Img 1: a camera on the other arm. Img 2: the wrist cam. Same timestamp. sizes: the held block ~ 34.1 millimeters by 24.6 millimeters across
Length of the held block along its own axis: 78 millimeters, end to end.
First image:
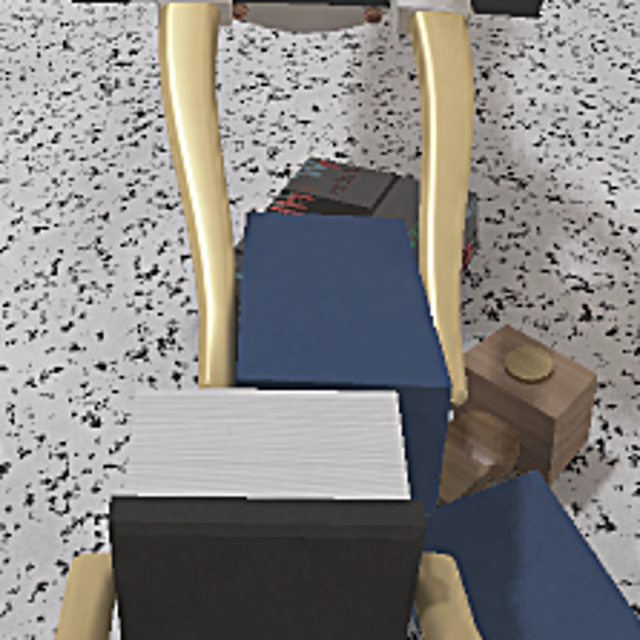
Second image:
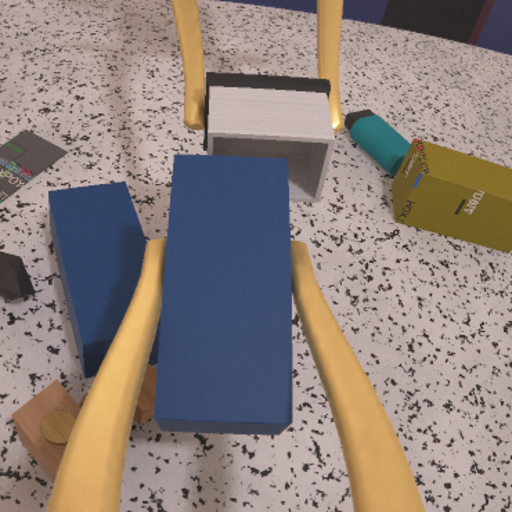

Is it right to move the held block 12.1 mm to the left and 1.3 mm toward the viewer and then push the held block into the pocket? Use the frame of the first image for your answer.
Not yet. Swing the held block's rear end 11° toward the viewer, pivoting on its tip. Then make that move, and push it straight in.

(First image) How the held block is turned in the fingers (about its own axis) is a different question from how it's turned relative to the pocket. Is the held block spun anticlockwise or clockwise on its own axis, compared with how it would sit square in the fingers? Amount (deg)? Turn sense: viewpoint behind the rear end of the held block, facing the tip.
0°
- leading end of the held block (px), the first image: (340, 449)
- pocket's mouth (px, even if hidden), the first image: (265, 462)
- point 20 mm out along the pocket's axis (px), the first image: (265, 382)
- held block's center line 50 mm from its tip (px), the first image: (327, 319)
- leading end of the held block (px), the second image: (229, 177)
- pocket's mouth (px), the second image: (267, 169)
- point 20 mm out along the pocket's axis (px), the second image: (269, 217)
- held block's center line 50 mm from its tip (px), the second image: (225, 329)
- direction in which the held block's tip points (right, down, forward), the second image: [0.04, -0.90, 0.43]
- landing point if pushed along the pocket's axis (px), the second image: (229, 169)
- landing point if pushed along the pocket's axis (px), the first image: (341, 465)
